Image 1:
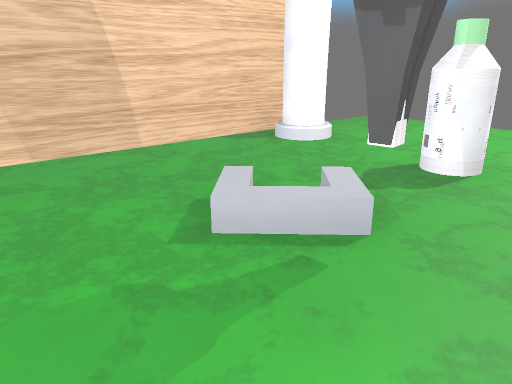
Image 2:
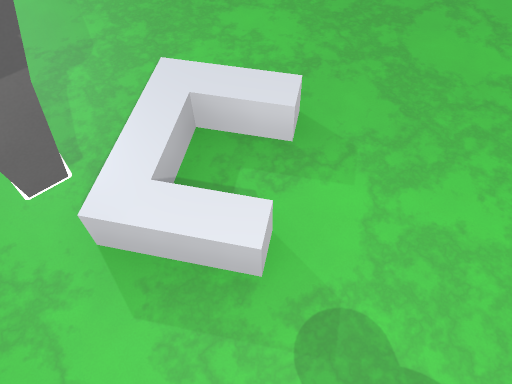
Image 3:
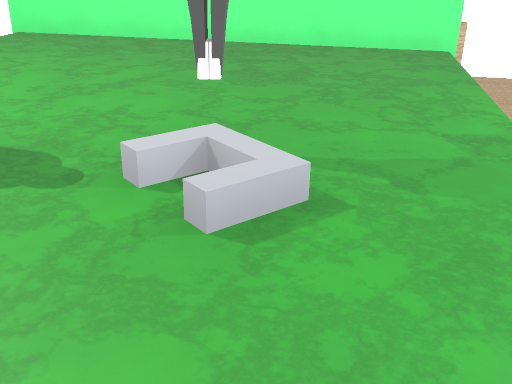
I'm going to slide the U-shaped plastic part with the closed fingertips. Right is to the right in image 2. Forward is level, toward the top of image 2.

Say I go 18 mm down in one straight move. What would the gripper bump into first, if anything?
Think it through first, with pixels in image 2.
Path of the gripper's tip: (40, 173) to (60, 201)
Height above the table: 62 mm to 44 mm
Nothing is in the way.
Answer: Nothing
